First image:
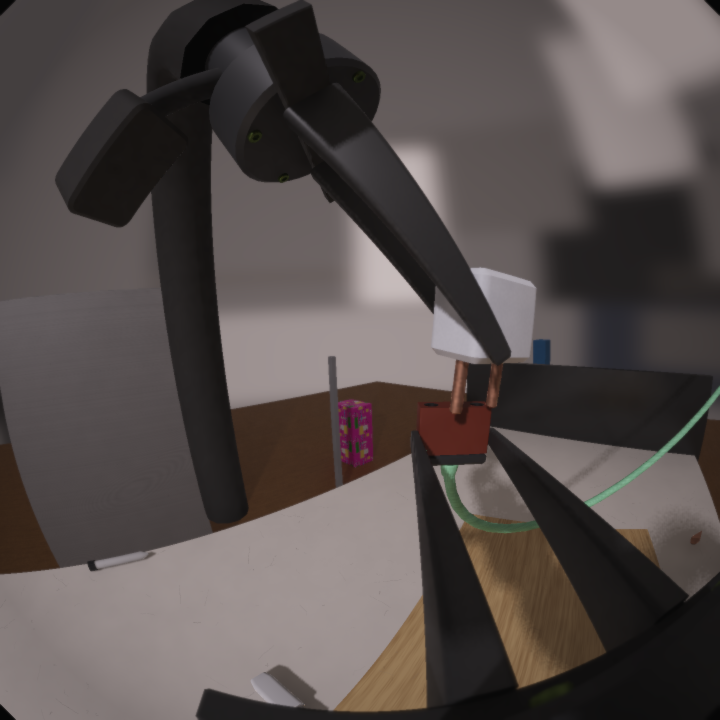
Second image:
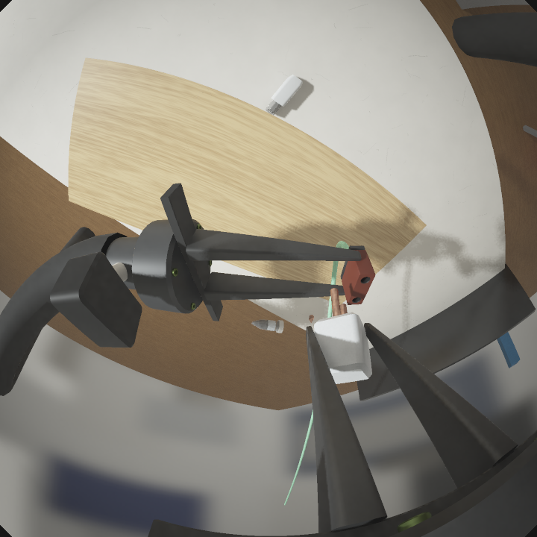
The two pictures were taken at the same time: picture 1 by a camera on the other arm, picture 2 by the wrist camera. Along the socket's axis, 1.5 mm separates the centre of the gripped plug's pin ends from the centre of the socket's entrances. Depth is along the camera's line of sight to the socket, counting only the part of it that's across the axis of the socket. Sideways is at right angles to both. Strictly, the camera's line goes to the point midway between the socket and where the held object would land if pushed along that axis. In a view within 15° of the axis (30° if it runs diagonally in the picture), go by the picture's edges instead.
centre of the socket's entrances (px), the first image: [454, 404]
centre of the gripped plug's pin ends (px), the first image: [474, 409]
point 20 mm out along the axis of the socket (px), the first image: [457, 354]
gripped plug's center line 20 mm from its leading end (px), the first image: [482, 354]
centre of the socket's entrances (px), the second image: [360, 290]
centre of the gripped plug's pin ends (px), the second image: [338, 297]
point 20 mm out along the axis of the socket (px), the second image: [369, 319]
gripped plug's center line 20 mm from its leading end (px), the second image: [342, 328]
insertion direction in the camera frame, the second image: [0.00, -0.73, 0.68]
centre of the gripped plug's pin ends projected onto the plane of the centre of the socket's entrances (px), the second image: [338, 295]
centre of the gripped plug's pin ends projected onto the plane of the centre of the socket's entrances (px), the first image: [473, 413]
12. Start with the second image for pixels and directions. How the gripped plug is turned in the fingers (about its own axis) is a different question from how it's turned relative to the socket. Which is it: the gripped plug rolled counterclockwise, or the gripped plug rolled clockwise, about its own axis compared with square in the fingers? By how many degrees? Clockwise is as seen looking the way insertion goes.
counterclockwise, 30 deg
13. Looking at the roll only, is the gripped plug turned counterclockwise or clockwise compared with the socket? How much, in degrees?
counterclockwise, 29 deg
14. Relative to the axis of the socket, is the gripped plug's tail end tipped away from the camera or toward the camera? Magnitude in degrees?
away, 2 deg
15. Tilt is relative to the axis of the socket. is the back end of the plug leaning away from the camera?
yes
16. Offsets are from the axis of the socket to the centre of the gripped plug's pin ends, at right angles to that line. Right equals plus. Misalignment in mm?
-14 mm
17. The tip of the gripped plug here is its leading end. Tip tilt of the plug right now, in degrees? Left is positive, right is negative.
-5°
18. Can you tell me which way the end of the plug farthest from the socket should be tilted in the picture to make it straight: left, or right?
Right
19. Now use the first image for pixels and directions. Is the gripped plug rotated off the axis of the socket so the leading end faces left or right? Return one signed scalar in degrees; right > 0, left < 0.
-4
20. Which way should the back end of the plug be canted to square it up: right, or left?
It should be canted left.
